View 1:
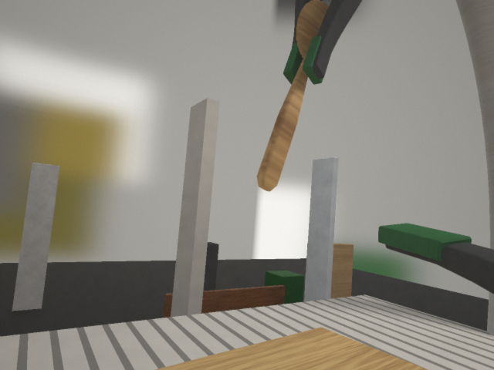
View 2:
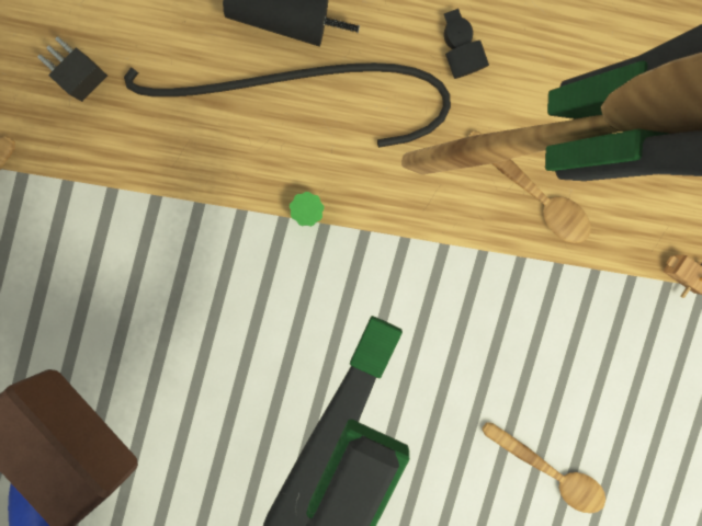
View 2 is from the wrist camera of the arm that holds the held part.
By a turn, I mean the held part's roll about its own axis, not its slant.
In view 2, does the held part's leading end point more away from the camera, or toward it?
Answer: Away
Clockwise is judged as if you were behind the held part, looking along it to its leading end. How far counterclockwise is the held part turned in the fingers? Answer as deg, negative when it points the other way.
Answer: -15.6
